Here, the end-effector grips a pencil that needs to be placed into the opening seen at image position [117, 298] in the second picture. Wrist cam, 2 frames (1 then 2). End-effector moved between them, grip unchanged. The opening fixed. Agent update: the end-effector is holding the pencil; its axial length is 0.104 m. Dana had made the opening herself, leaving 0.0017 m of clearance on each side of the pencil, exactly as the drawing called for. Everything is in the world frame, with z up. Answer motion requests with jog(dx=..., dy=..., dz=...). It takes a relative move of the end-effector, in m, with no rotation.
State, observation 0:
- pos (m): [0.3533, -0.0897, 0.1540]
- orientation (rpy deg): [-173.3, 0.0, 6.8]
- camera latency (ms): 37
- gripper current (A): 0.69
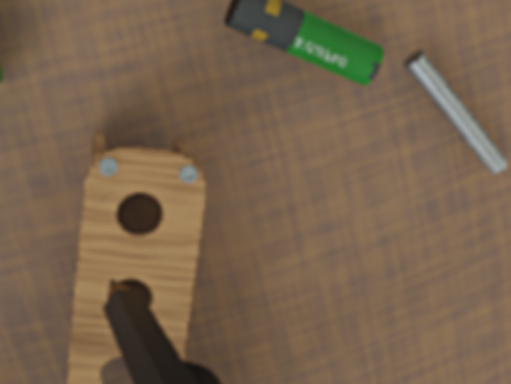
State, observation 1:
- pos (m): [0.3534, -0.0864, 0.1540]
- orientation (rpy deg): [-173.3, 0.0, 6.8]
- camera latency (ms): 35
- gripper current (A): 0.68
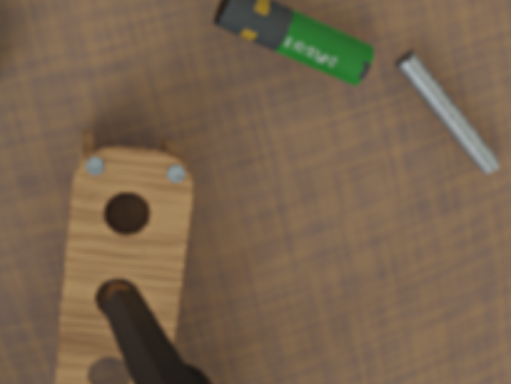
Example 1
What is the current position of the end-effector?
[0.3534, -0.0864, 0.1540]

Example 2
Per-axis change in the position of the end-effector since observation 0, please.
[0.0001, 0.0033, 0.0000]

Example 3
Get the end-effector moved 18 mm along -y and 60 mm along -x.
jog(dx=-0.0600, dy=-0.0180, dz=0.0000)
